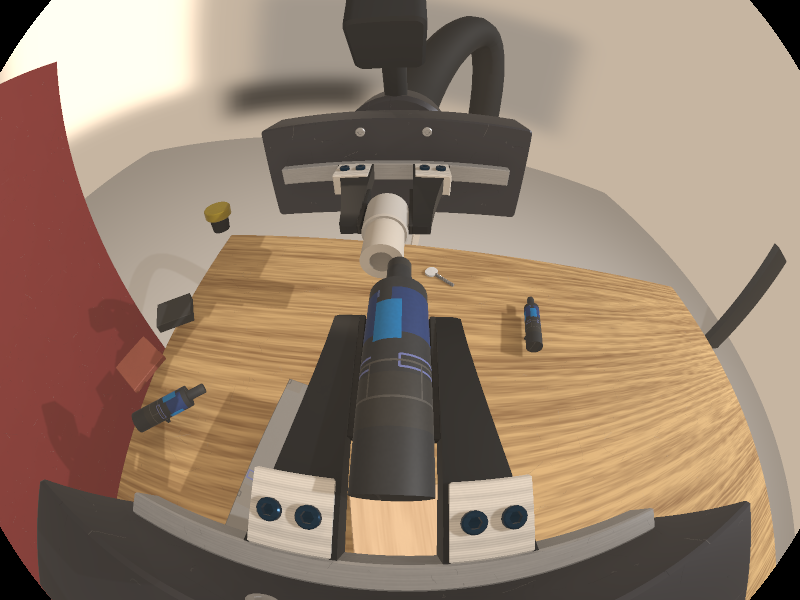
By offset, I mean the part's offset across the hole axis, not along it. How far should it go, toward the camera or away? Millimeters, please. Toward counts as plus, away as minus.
+0.7 mm
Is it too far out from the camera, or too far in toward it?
Too far out from the camera, 0.7 mm.
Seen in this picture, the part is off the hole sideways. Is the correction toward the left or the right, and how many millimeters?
Toward the left, 5.8 mm
